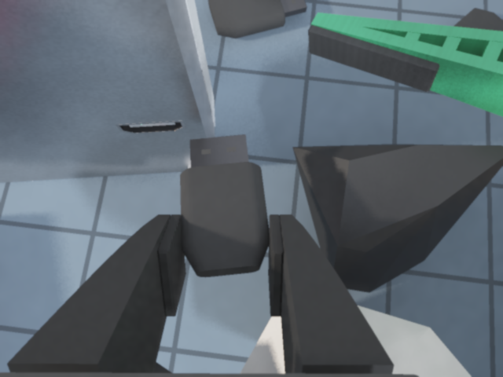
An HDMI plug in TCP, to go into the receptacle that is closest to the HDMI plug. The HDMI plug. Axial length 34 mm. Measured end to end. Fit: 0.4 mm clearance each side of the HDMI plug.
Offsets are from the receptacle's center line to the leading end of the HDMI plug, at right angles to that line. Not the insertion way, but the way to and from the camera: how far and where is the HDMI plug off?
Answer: 1.0 mm too far from the camera
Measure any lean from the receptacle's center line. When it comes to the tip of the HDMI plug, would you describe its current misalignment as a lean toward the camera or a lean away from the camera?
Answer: Away
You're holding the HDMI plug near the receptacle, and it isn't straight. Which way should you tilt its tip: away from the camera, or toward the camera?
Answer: toward
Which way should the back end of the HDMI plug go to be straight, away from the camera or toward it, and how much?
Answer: Away from the camera, 14 degrees.
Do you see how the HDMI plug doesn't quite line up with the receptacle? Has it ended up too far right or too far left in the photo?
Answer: It's ended up too far right.
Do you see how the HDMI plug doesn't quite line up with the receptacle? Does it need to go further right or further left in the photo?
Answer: It needs to go further left.
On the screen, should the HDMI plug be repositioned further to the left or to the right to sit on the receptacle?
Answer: It should be repositioned further to the left.
